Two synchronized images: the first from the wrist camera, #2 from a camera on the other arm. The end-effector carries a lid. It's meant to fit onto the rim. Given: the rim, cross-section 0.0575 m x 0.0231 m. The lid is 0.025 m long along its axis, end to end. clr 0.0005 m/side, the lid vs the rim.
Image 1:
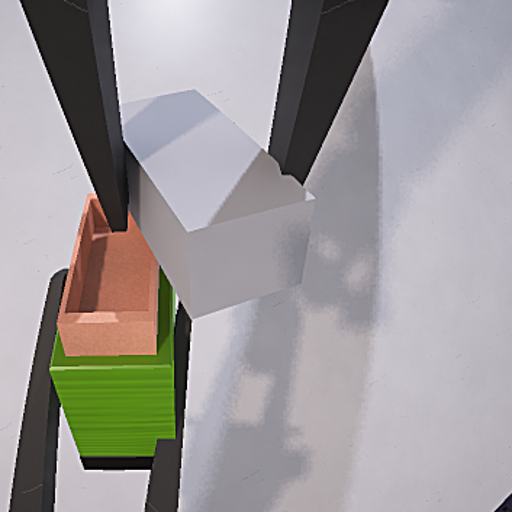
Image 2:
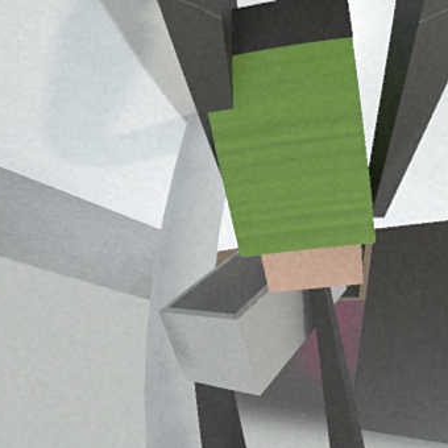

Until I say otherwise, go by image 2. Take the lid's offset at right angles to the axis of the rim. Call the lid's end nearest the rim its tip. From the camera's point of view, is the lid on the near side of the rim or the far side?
The far side.
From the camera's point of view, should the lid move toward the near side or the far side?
Toward the near side.
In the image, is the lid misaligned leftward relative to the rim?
Yes
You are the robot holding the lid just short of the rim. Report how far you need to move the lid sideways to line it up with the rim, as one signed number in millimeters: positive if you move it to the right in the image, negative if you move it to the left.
+21 mm
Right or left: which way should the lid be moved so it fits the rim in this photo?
right
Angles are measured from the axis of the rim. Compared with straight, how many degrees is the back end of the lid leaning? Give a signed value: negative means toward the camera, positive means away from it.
-3°
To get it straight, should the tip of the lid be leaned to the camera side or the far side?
Lean it 3° to the camera side.
